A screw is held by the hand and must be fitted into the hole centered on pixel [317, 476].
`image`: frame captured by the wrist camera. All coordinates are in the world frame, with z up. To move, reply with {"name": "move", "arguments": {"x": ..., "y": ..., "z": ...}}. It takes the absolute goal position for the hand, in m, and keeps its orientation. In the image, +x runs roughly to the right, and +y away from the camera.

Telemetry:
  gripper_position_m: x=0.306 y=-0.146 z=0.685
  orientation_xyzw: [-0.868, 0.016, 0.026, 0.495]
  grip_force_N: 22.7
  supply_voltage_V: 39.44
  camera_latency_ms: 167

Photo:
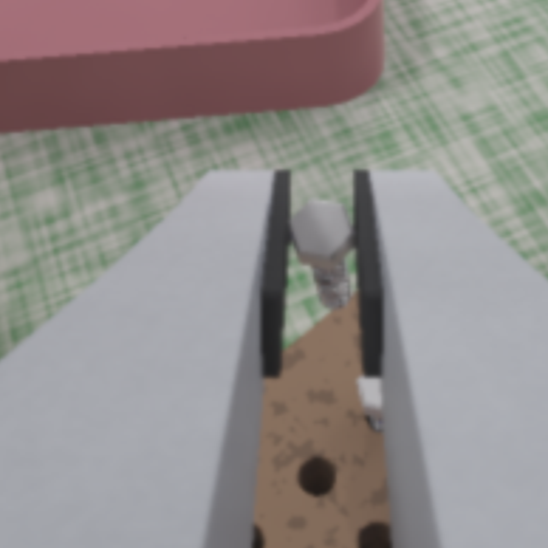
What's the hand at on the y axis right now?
-0.146 m
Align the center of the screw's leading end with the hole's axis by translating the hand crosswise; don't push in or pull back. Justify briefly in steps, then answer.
Now at x=0.306 y=-0.146 z=0.685
Move by x=-0.004 y=-0.007 z=0.000
x: 0.306 - 0.004 = 0.302
y: -0.146 - 0.007 = -0.153
z: 0.685 + 0.000 = 0.685
Final answer: {"name": "move", "arguments": {"x": 0.302, "y": -0.153, "z": 0.685}}
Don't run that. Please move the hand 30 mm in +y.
{"name": "move", "arguments": {"x": 0.306, "y": -0.116, "z": 0.685}}
